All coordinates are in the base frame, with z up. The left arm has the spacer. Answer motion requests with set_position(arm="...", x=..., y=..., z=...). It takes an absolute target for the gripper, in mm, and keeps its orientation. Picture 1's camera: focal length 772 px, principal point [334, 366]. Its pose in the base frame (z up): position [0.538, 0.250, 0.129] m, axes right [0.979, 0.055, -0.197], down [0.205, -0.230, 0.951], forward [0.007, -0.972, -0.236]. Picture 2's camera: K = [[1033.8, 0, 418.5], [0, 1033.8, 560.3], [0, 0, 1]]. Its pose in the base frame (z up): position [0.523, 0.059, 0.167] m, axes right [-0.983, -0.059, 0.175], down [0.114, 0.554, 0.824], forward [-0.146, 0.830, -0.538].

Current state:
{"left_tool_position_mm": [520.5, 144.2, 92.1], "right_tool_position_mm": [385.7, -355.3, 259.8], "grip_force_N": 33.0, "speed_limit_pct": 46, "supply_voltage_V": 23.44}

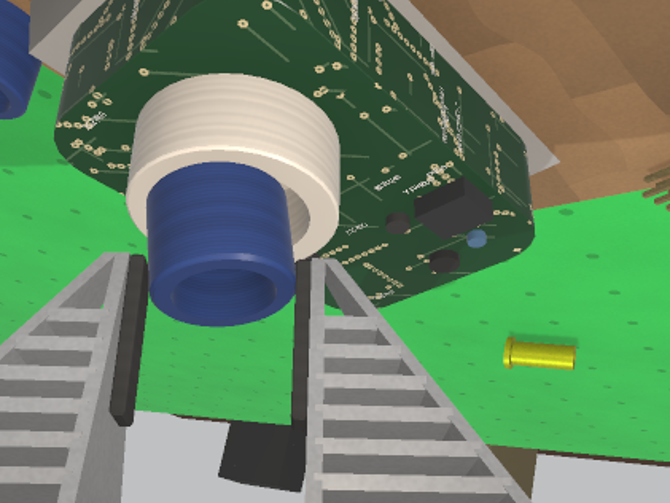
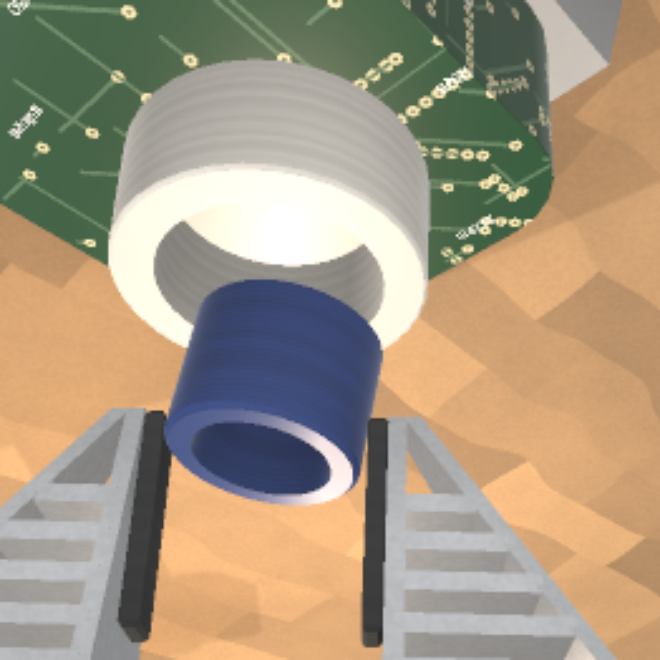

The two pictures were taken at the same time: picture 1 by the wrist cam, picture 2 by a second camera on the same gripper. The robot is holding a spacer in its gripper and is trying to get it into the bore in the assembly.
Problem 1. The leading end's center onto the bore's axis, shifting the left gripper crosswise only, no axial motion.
set_position(arm="left", x=522.6, y=137.8, z=92.9)
